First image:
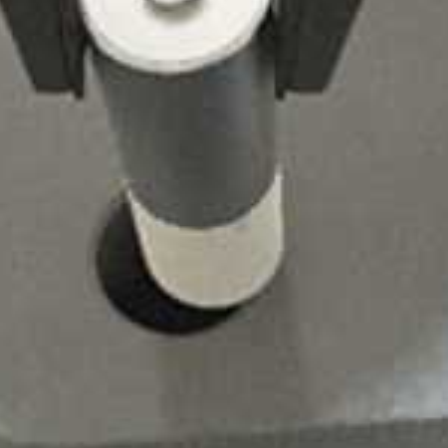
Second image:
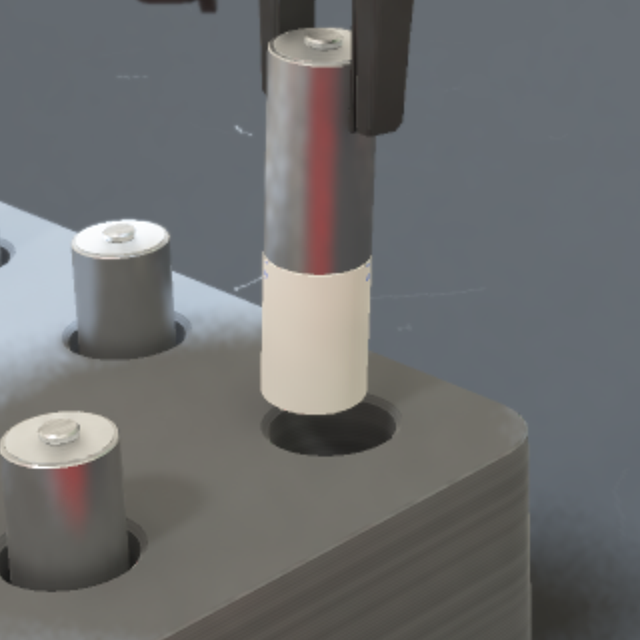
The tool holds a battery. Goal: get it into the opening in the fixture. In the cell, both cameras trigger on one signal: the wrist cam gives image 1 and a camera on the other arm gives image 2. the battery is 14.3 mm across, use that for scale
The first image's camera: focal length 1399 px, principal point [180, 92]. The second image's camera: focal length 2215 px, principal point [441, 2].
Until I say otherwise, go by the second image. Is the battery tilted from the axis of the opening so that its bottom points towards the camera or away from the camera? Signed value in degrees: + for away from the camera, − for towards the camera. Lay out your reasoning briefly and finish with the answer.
If it were straight, the battery would be seen about 64° from end-on
It's seen about 61° from end-on
Its rear end leans 64 - 61 = 3° towards the camera, so its bottom points away from the camera
Answer: 3
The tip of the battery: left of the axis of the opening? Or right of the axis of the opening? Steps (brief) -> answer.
Bottom at [313, 390], opening at [331, 422]
Gap along the axis ≈ 3.3 mm
Pushed straight in, it lands at [314, 413]
Its miss has a component of 16.6 px left
Scale that way ≈ 7.43 px/mm
Offset = 16.6 / 7.43 = 2.2 mm
Answer: Left
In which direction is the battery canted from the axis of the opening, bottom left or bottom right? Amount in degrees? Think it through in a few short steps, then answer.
Bottom at [313, 390]
50 mm back along its center line: [323, 44]
If it were straight, that would be at [298, 38]
The difference has a component of 25.2 px right
At about 7.81 px/mm, that's 25.2 / 7.81 = 3.2 mm
Its rear end leans asin(3.2 / 50) = 4° that way, so its bottom points left
Answer: 4 degrees left
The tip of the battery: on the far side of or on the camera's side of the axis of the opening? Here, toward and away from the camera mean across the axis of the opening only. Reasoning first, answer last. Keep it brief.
The second image: bottom at [313, 390], opening at [331, 422]
The first image: bottom at [213, 242], opening at [177, 254]
Let g be the gap along the axis, d the offset away from the second image's camera, and s the offset to the right in the second image
s ≈ -2.2 mm
In the second image it looks 4.3 mm out along the axis: 0.89 g + 0.45 d = 4.3
In the first image it looks 3.7 mm across the axis (right is positive): 0.79 d - 0.61 s = 3.7
Solving: g = 3.3 mm, d = 3.0 mm
Answer: Far side
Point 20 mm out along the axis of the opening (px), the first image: [176, 171]
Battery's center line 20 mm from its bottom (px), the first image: [200, 160]
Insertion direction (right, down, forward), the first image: [0.00, 0.49, 0.87]
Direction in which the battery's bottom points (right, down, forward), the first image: [0.08, 0.47, 0.88]
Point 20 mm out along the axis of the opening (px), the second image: [325, 285]
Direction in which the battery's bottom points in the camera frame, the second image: [-0.04, 0.95, 0.32]
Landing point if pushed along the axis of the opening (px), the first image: [212, 254]
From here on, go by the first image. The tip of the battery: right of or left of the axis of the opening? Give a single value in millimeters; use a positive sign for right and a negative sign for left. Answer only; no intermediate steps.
3.7
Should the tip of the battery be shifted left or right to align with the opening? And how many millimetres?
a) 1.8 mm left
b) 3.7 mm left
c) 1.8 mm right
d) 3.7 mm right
b
